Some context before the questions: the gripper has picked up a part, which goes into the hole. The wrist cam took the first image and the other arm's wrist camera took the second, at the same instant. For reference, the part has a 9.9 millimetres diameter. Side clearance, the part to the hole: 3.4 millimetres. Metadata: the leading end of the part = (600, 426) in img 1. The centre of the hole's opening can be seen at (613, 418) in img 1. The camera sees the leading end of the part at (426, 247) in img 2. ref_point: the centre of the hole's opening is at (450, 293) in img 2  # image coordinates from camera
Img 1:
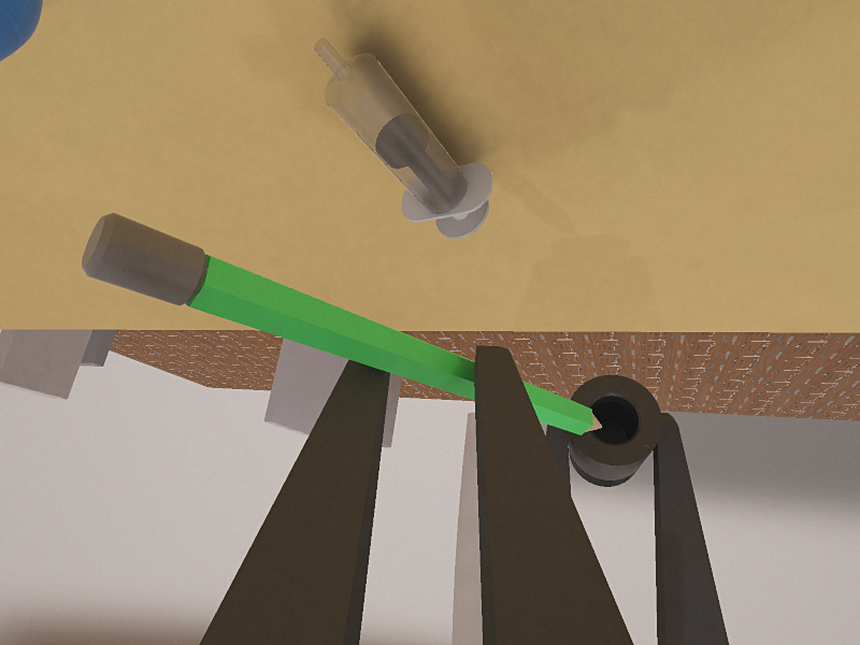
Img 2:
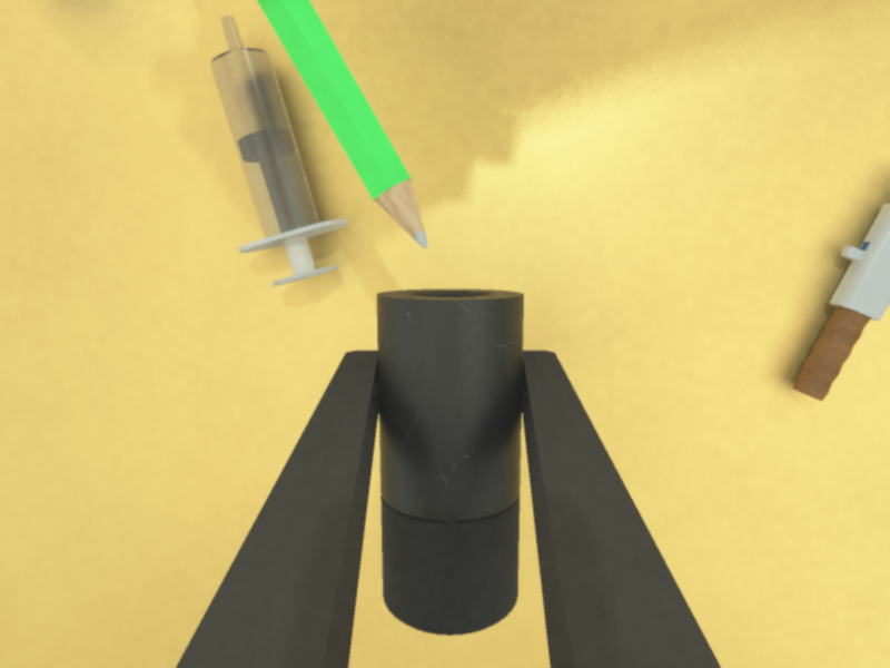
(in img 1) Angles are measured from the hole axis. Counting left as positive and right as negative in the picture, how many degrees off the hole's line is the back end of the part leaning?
30°

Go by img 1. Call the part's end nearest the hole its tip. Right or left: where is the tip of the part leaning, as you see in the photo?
right

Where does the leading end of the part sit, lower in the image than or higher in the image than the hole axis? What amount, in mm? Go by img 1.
lower, 4.4 mm

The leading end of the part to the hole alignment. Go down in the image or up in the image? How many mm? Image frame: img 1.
up, 4.4 mm

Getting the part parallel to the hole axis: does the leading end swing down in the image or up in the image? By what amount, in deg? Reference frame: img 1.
up, 2°

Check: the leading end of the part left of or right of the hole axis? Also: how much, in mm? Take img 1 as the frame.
left, 5.0 mm

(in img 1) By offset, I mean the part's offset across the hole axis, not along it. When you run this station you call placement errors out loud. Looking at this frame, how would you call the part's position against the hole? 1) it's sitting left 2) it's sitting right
1
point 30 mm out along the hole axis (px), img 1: (619, 396)
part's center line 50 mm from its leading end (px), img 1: (508, 392)
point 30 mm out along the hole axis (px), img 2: (450, 147)
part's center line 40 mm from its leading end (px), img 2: (321, 66)
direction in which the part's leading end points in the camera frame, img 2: [0.50, 0.86, 0.13]
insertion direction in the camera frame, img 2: [0.00, 0.99, 0.16]
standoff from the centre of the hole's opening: 9.7 mm
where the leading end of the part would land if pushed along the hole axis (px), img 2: (426, 295)
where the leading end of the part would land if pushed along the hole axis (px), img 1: (599, 432)

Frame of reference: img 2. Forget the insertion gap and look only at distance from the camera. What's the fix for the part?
Move it away from the camera.

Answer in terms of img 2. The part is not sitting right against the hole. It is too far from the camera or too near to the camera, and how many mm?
Too near to the camera, by 4.4 mm.
